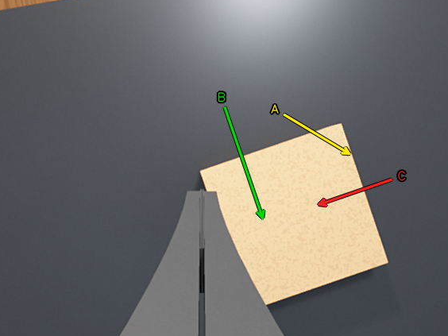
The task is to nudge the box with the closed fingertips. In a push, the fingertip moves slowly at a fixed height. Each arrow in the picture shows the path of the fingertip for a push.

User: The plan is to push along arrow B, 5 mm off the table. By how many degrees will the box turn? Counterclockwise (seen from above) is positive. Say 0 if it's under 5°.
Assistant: 27
